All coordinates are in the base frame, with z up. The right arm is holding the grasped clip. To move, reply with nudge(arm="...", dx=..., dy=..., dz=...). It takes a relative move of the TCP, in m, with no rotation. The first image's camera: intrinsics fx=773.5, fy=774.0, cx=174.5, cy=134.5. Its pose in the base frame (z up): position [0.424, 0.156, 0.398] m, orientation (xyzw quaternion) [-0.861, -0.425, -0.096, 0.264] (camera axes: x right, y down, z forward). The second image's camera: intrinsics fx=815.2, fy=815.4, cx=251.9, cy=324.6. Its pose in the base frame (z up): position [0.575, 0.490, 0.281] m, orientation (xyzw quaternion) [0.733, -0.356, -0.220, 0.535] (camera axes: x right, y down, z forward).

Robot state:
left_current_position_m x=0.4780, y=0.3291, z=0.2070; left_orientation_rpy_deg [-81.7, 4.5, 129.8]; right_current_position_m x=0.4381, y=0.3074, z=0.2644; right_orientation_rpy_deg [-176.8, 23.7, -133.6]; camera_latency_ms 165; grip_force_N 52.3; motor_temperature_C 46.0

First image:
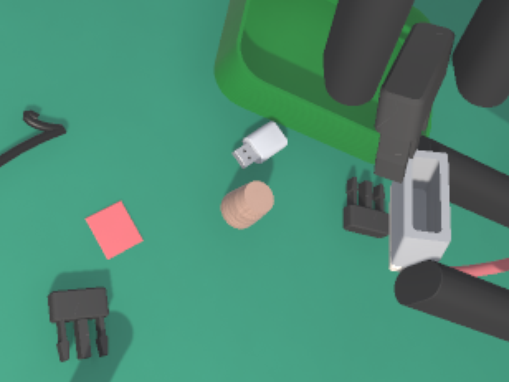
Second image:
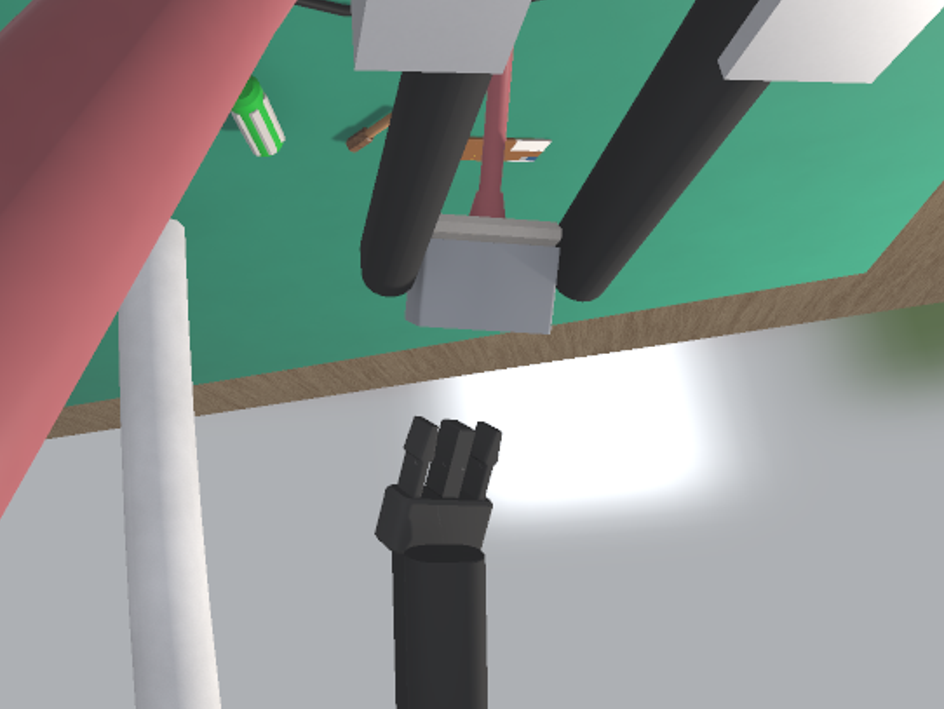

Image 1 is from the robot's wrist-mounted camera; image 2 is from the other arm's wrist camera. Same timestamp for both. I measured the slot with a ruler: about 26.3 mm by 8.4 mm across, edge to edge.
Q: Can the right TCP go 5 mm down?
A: nudge(arm="right", dx=0.0000, dy=0.0000, dz=-0.0050)
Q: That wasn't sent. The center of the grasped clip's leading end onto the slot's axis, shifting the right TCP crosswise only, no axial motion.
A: nudge(arm="right", dx=0.0074, dy=0.0093, dz=0.0055)
